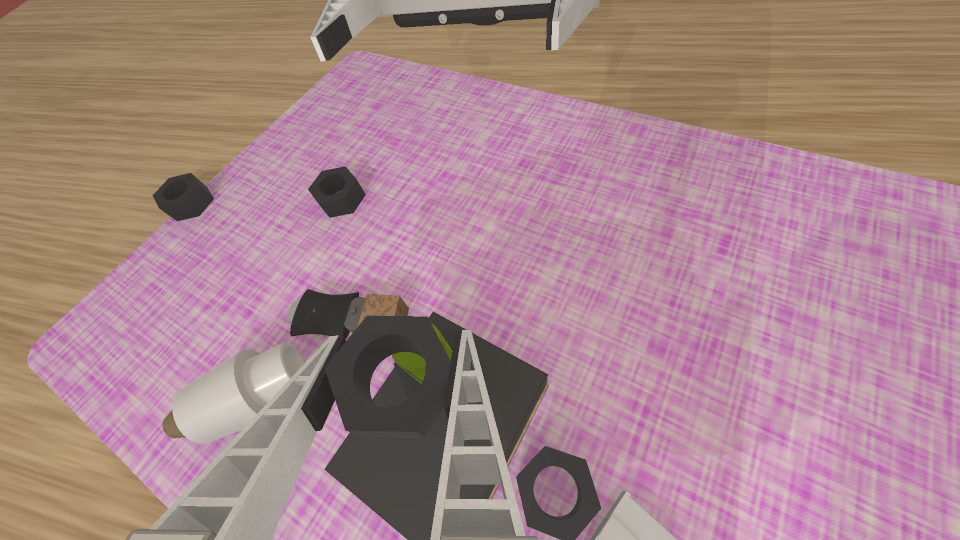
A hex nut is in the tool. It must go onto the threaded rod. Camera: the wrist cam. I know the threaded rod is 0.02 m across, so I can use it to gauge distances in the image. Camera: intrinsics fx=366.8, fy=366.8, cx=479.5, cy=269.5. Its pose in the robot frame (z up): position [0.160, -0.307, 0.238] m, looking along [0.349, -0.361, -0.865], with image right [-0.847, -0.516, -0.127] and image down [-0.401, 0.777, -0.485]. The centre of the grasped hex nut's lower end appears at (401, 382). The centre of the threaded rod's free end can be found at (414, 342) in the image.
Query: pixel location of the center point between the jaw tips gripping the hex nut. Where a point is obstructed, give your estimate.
(402, 344)
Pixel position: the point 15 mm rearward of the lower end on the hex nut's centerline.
(391, 371)
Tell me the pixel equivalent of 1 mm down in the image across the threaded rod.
2.6
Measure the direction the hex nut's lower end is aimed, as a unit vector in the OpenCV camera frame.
[0.02, 0.49, 0.87]
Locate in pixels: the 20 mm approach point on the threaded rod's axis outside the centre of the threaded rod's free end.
(397, 323)
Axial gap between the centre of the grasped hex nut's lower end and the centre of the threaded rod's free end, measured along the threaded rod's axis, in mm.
12 mm
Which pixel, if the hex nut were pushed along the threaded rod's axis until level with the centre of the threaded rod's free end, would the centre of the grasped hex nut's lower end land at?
(412, 390)
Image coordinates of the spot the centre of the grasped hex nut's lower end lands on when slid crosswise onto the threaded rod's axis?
(404, 331)
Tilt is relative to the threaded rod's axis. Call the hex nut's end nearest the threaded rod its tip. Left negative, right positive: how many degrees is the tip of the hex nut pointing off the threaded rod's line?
-6.1°
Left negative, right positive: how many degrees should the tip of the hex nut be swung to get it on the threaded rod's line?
6.1°
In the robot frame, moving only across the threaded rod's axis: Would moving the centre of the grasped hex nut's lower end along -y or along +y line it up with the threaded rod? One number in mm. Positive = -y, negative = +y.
+14
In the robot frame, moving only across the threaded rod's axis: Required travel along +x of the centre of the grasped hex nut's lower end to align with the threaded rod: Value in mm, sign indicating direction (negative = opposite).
+10
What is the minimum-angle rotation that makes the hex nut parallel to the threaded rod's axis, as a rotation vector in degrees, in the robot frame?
[-4, 5, 0]
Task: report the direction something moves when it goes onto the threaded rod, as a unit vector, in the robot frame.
[0.00, 0.00, -1.00]
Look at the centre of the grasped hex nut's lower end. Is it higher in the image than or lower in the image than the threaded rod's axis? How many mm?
Lower, 17 mm
